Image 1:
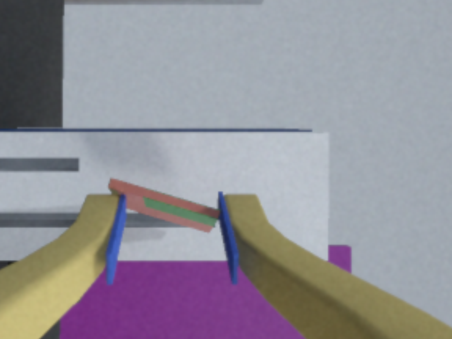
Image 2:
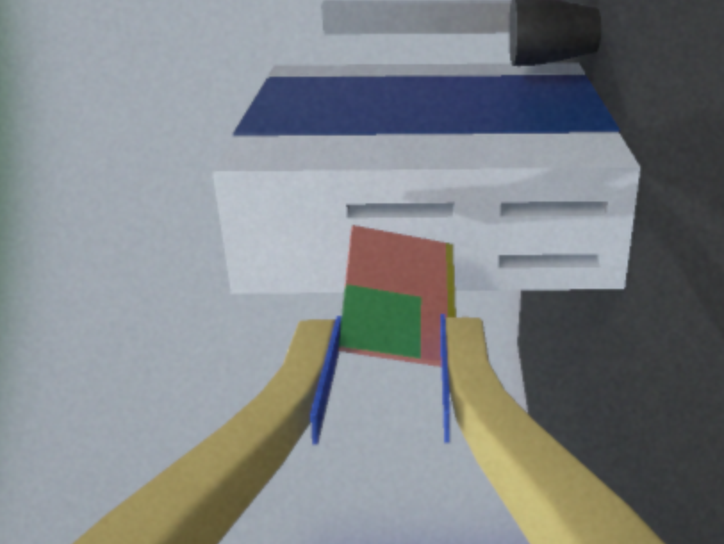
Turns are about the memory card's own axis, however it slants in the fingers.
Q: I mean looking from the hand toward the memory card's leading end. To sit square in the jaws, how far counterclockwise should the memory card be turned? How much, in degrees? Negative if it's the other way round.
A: 16

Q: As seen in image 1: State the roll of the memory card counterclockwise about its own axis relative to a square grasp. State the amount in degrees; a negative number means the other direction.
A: -16

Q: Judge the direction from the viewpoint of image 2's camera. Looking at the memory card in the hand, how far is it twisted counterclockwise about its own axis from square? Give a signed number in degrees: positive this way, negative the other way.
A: -16

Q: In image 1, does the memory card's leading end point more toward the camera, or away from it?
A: away
